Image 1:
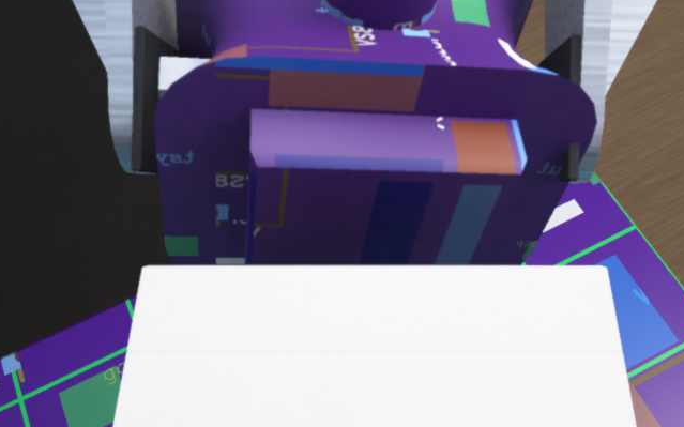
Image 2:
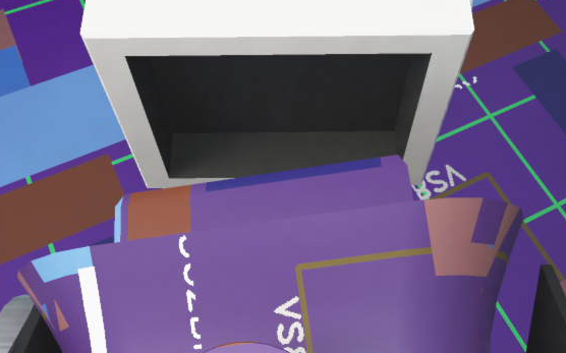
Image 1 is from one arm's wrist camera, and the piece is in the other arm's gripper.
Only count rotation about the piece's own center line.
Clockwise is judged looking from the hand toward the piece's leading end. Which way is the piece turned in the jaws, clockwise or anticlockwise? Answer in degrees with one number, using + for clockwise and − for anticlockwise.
-8
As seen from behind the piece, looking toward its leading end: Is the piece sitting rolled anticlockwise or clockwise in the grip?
anticlockwise
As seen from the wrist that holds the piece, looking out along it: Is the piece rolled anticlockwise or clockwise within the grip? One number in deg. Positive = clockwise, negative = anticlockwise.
-8
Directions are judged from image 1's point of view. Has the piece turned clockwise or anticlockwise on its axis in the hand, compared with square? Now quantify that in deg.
clockwise, 8 degrees
